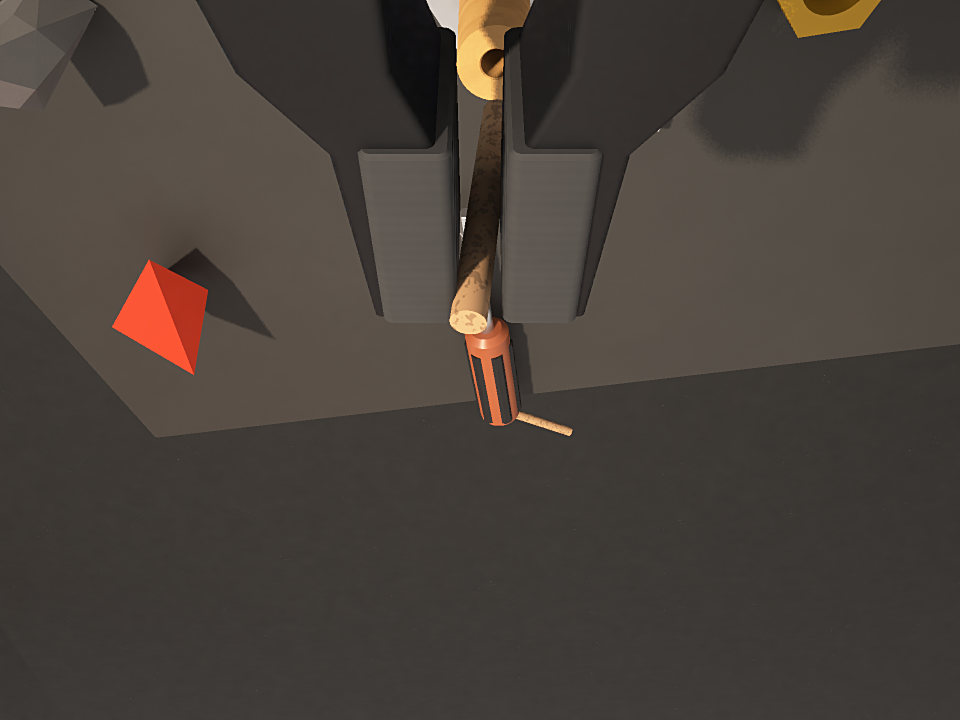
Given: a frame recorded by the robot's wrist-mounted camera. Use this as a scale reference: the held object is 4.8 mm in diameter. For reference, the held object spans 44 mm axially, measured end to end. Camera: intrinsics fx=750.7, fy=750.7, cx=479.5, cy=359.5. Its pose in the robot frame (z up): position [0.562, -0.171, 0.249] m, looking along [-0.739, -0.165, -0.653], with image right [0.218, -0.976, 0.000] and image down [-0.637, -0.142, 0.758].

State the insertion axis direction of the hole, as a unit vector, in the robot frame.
[0.00, 0.00, -1.00]

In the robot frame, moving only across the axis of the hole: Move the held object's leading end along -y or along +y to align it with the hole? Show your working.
Move right ≈ 0.0 mm, along [0.26, -0.97, 0.00]
Move to the far side ≈ -2.3 mm, along [-0.97, -0.26, 0.00]
y: 0.0 × -0.97 + -2.3 × -0.26 = 0.6 mm
=> +y

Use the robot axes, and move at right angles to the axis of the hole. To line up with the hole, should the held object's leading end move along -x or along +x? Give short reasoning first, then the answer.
Move right ≈ 0.0 mm, along [0.26, -0.97, 0.00]
Move to the far side ≈ -2.3 mm, along [-0.97, -0.26, 0.00]
x: 0.0 × 0.26 + -2.3 × -0.97 = 2.2 mm
=> +x

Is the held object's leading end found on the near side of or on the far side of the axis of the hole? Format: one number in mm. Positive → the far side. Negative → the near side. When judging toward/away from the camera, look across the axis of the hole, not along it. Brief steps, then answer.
Tip at x=497, y=112, hole at x=496, y=64
Gap along the axis ≈ 11.2 mm
Pushed straight in, it lands at x=496, y=76
Its miss has a component of 12.5 px to the far side
Scale that way ≈ 5.53 px/mm
Offset = 12.5 / 5.53 = 2.3 mm
=> 2.3

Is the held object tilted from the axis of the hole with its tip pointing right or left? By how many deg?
right, 6 degrees

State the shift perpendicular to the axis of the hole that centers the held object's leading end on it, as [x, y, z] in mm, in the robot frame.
[2.2, 0.6, 0.0]

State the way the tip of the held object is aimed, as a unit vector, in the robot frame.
[0.11, -0.08, -0.99]
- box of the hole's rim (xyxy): [480, 49, 511, 78]
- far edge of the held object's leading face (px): x=498, y=124
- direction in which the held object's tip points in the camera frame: [0.10, -0.81, 0.58]
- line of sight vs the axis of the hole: 28 degrees
